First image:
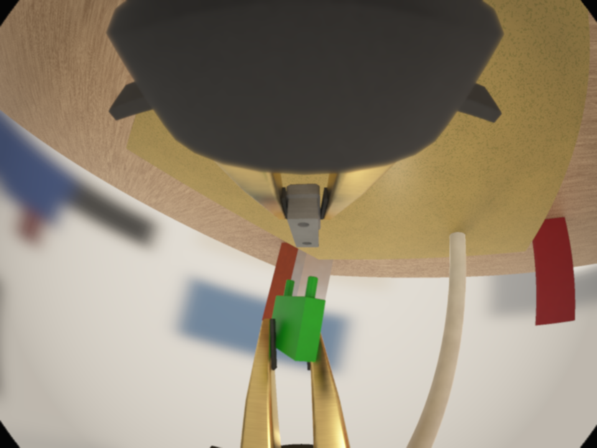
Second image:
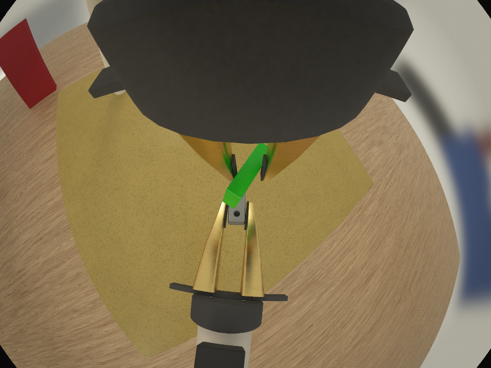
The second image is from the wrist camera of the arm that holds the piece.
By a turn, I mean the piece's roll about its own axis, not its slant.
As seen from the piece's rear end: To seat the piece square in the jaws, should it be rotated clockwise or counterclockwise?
counterclockwise
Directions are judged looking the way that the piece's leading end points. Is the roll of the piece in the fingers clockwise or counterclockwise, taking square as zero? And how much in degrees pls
30° clockwise
